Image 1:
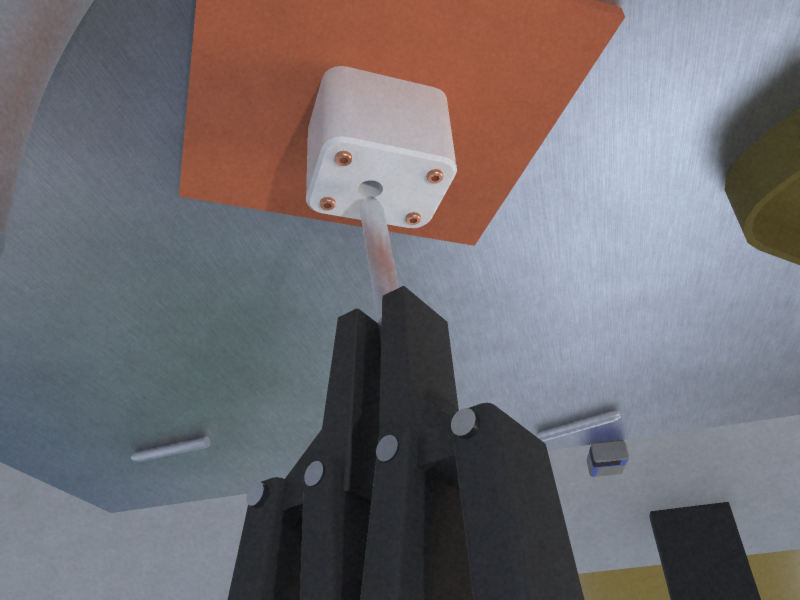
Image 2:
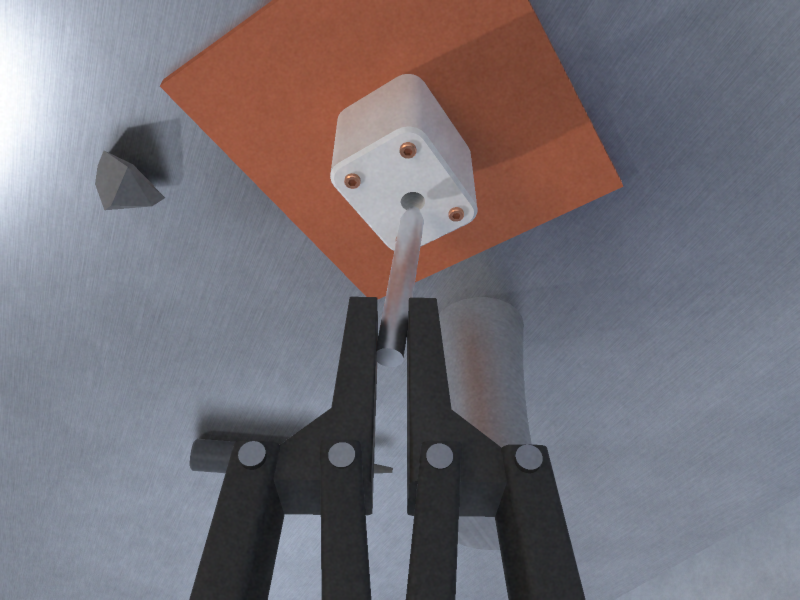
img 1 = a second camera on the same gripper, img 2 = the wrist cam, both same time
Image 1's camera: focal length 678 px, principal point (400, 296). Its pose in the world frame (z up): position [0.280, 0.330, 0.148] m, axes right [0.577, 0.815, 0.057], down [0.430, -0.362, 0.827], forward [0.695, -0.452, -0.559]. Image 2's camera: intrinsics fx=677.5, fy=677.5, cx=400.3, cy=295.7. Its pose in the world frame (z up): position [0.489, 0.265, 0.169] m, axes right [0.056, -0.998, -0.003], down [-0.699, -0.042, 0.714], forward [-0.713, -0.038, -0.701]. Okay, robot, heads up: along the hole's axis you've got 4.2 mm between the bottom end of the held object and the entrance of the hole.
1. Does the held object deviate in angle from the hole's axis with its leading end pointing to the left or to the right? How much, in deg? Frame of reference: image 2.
7° right
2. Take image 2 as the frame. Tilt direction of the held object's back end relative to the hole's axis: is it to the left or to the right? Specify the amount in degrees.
7° left
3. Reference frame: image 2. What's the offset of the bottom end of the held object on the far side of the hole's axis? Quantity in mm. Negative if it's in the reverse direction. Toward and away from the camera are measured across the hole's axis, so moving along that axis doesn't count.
0
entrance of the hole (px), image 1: (370, 189)
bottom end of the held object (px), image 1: (370, 201)
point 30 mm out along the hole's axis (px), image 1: (374, 286)
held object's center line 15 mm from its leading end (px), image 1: (378, 246)
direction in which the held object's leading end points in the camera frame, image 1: [-0.15, -0.78, 0.61]
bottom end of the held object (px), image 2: (413, 212)
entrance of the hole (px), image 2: (412, 201)
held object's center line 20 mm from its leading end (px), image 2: (404, 265)
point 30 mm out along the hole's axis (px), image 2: (414, 283)
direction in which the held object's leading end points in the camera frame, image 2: [0.12, -0.70, 0.70]
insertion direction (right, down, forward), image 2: [0.00, -0.71, 0.70]
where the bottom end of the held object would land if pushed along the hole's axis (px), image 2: (413, 202)
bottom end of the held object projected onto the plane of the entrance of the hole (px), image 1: (369, 189)
